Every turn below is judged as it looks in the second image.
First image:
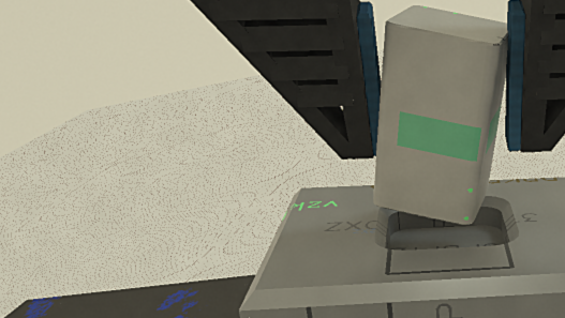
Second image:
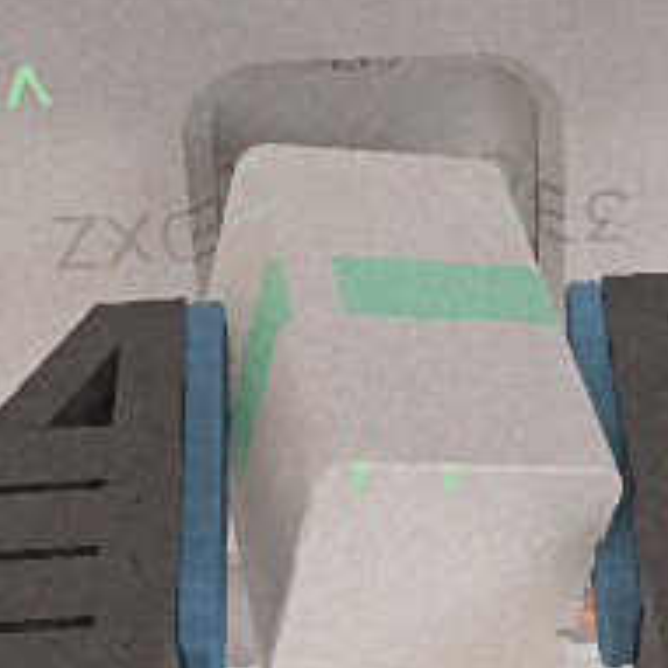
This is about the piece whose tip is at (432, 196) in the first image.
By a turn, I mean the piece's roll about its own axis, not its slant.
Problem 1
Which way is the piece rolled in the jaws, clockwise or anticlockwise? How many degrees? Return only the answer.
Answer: clockwise, 14.7 deg

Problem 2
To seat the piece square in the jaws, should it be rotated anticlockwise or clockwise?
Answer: anticlockwise
